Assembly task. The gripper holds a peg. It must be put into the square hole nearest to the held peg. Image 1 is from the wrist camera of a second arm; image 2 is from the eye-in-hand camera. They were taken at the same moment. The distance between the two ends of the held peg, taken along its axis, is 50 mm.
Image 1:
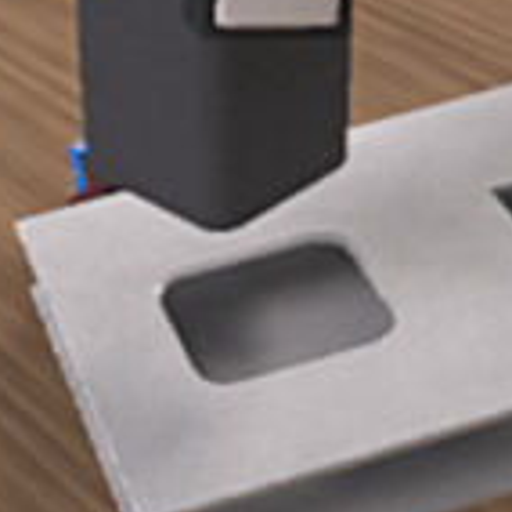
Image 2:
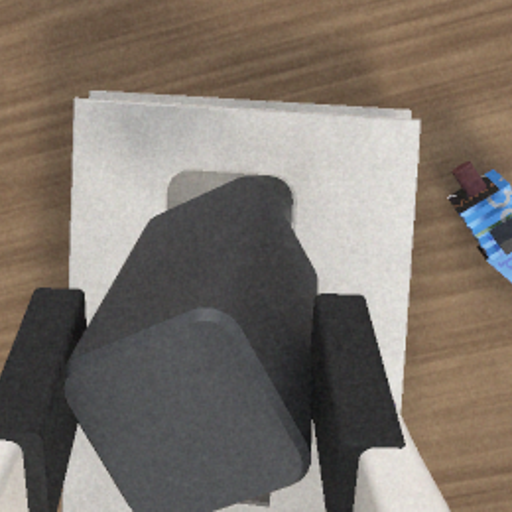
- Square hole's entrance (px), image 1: (274, 304)
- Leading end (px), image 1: (216, 166)
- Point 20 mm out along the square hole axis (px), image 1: (257, 193)
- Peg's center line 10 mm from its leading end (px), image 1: (215, 105)
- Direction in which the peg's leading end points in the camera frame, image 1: [0.00, 0.79, 0.61]
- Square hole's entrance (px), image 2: (227, 235)
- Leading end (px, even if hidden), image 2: (230, 255)
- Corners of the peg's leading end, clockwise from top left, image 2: (144, 225), (257, 173), (319, 286), (205, 332)
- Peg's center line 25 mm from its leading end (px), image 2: (210, 324)
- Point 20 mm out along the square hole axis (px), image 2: (218, 267)
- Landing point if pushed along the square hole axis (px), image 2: (239, 217)
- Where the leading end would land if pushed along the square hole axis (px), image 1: (238, 303)

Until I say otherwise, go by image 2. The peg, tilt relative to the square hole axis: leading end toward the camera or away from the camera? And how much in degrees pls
Toward, 8°

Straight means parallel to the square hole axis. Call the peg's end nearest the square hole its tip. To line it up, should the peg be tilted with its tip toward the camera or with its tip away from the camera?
Tilt it 8° with its tip away from the camera.

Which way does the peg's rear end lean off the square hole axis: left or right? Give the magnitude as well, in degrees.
Left, 1°

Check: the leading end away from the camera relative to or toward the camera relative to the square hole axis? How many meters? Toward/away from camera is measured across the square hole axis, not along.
Toward, 0.0054 m

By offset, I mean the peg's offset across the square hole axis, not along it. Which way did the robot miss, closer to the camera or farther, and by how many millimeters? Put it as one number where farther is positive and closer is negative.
-5.4 mm

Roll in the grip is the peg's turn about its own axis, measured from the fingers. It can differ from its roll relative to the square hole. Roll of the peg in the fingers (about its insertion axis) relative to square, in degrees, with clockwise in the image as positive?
-30°

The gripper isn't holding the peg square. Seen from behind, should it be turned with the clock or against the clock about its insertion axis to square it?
It should be turned with the clock.

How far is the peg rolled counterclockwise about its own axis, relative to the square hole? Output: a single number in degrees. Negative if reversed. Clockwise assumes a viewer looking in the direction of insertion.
30

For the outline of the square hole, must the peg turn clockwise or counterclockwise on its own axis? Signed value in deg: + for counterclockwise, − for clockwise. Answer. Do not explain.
-30
